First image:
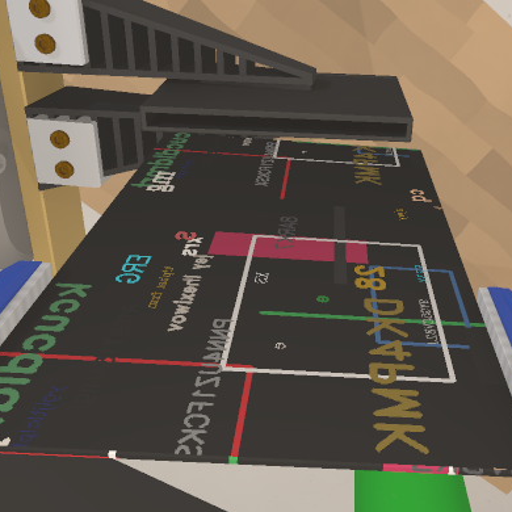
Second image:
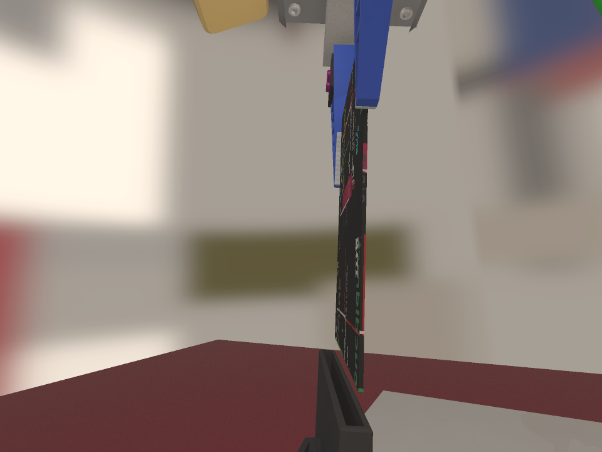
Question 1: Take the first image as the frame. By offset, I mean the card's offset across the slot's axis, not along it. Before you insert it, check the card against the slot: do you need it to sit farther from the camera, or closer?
Closer
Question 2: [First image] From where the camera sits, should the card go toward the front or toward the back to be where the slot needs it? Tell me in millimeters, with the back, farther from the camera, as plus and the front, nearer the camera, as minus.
-2 mm
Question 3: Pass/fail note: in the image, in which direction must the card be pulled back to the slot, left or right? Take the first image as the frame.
Left
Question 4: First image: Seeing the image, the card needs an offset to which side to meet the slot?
The left
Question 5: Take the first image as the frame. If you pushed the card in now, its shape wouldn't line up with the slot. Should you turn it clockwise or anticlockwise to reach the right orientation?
Turn it anticlockwise.
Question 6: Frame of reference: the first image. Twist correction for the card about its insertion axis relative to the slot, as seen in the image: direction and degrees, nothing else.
counterclockwise 2°
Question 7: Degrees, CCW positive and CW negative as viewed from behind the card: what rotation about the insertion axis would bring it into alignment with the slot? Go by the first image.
2°
